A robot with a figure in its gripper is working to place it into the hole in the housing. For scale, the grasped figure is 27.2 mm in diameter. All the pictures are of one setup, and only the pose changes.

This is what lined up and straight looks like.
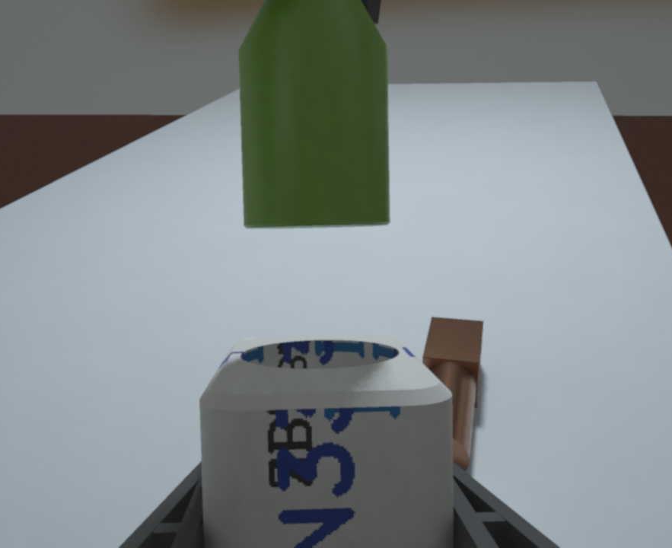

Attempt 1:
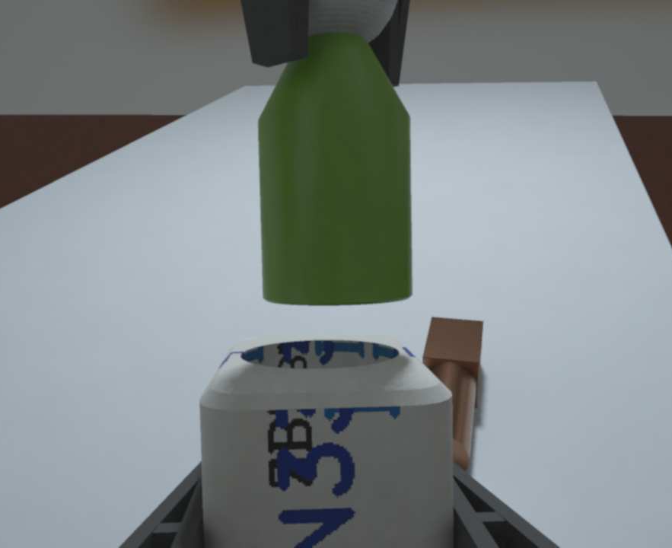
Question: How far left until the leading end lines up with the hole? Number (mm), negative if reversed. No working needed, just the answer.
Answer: +3

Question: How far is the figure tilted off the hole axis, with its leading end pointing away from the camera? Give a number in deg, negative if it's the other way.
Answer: 0.0

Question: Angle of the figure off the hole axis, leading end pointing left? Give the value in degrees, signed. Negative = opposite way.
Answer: 0.0

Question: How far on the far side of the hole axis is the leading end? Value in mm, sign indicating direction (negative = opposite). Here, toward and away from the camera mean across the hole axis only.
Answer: -3

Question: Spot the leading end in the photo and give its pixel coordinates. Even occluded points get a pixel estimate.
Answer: (337, 298)

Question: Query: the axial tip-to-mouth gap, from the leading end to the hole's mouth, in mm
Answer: 11 mm

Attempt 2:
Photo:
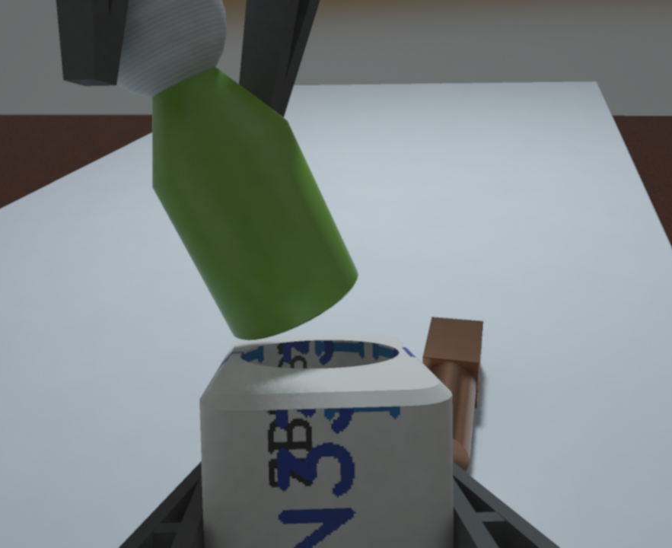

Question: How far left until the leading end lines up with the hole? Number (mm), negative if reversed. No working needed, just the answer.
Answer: -4

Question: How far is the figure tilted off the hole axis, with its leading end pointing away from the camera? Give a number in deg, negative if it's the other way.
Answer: +13.9

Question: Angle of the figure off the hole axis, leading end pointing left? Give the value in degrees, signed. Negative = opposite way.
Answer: -23.9

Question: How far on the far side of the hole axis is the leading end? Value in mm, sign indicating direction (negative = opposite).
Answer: +5

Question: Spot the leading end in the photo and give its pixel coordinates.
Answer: (295, 302)

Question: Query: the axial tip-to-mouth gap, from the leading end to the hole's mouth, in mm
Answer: 9 mm

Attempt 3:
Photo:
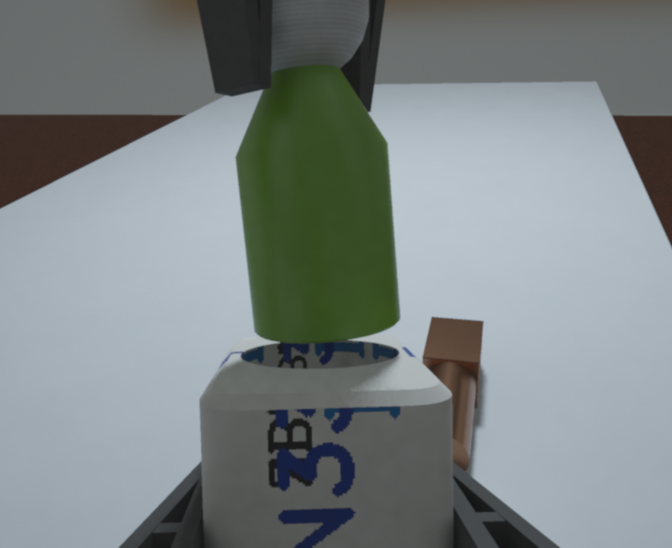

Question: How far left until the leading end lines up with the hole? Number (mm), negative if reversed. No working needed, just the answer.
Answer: +2

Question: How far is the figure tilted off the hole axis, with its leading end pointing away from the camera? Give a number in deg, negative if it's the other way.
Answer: +5.2

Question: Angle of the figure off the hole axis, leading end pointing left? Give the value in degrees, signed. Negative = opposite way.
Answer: -3.9

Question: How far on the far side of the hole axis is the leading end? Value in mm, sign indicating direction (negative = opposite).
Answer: -1

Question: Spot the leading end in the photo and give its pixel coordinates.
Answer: (327, 324)

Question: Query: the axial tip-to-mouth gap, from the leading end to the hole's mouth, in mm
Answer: 5 mm

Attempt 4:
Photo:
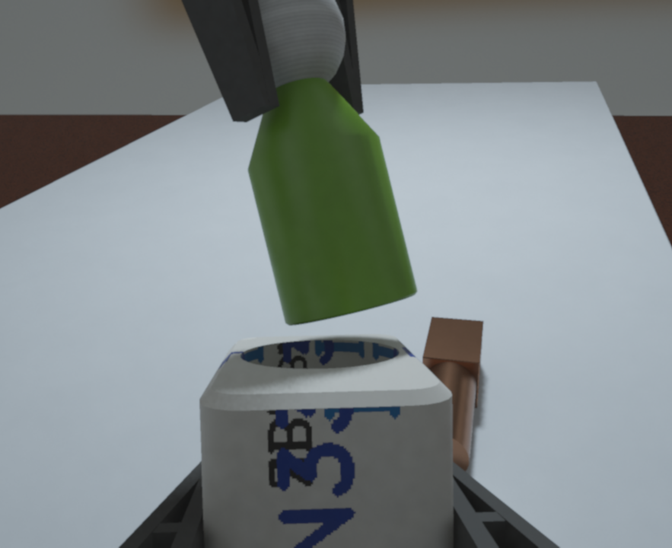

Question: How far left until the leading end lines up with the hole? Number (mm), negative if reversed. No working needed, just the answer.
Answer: +6

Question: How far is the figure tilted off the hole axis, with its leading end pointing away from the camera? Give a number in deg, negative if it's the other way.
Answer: -3.2

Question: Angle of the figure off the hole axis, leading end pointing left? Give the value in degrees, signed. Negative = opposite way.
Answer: -12.7

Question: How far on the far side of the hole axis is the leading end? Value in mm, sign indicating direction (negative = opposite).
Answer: +8

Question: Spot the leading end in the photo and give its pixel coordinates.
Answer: (351, 309)

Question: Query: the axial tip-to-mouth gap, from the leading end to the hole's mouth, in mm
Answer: 7 mm

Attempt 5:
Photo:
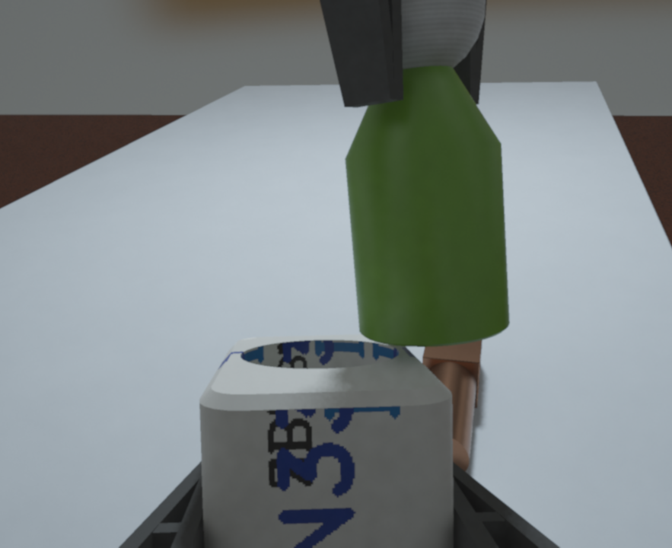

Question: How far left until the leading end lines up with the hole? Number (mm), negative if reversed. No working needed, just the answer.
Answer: +21

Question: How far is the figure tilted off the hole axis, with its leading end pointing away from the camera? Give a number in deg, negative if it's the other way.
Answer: +5.8

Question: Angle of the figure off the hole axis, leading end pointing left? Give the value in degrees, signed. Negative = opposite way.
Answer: -3.4

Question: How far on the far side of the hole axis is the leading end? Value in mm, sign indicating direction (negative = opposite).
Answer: 0

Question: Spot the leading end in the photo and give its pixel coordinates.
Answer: (432, 327)

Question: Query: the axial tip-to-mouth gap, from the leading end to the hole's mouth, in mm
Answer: 5 mm

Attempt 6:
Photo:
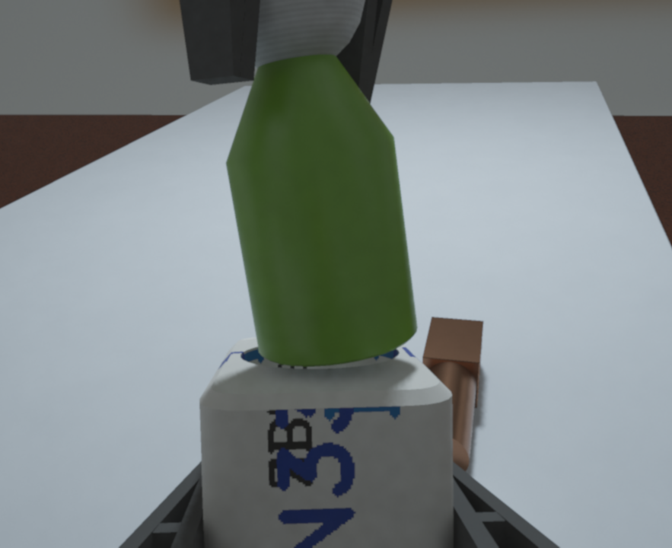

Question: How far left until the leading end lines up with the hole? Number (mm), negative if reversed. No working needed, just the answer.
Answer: +3

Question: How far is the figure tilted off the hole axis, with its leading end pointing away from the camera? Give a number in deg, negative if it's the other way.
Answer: +8.1

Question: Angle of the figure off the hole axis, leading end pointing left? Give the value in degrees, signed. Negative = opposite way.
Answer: -7.1

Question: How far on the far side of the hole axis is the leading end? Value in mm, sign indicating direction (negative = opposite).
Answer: -11

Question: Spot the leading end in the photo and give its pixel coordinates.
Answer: (337, 338)

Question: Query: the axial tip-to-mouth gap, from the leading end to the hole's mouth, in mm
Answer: 4 mm

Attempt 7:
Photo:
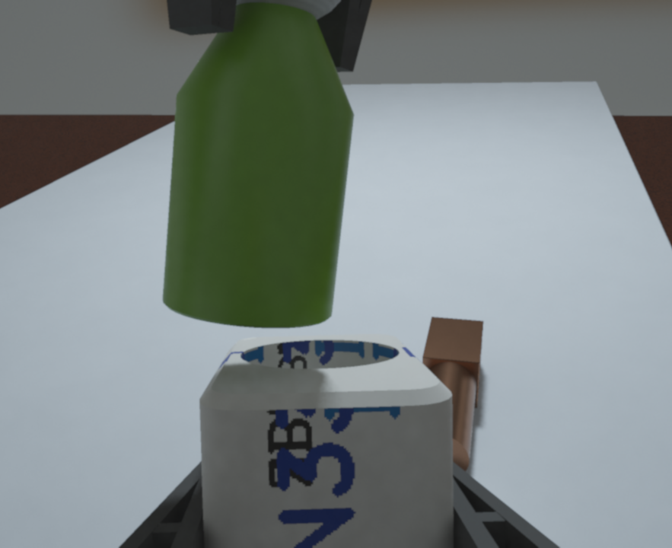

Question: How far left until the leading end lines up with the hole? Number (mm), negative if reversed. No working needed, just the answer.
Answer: -12

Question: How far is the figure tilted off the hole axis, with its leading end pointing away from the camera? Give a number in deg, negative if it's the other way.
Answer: +5.6

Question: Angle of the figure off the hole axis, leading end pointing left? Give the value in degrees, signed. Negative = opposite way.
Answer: +7.0

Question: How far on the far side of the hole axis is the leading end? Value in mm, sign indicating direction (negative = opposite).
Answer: -16

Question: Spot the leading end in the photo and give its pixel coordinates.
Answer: (248, 307)

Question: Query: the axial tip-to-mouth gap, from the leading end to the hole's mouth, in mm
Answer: 11 mm
